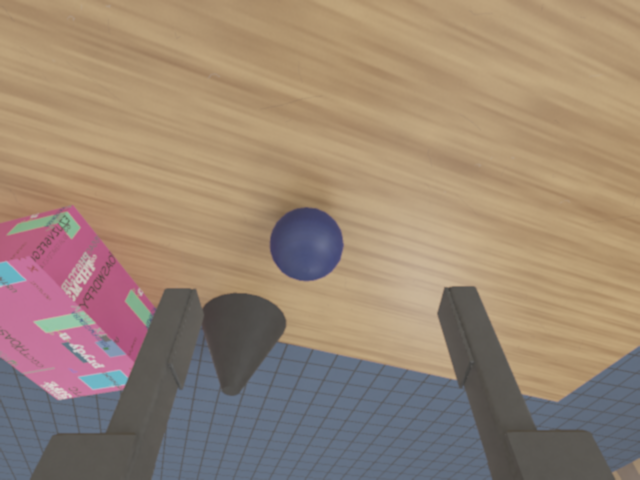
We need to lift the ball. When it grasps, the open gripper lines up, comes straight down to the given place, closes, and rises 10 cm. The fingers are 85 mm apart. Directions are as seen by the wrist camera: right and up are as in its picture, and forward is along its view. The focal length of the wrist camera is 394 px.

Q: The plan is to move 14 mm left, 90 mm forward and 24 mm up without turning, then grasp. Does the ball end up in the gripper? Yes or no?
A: Yes

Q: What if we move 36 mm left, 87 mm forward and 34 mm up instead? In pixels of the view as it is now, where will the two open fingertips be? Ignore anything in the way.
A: (183, 218) and (331, 217)

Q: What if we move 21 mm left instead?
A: (142, 301) and (382, 300)

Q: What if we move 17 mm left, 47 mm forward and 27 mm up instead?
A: (194, 229) and (374, 228)

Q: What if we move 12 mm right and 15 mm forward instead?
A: (243, 295) and (460, 293)

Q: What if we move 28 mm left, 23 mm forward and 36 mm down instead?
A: (148, 380) and (354, 379)

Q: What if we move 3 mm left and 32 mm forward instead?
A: (216, 289) and (411, 288)

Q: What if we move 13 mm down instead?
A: (200, 339) and (440, 338)

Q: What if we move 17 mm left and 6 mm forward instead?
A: (158, 299) and (388, 297)
